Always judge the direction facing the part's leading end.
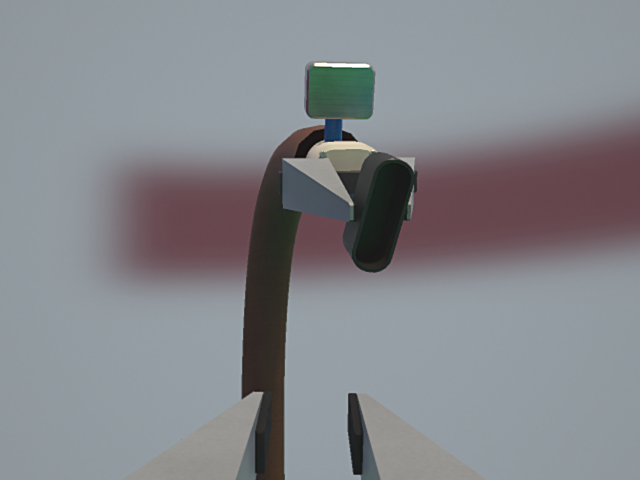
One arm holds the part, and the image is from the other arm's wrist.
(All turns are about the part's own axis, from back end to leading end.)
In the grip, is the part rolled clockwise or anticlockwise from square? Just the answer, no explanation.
clockwise

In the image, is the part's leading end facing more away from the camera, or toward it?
toward

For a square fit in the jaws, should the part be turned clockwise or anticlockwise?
anticlockwise
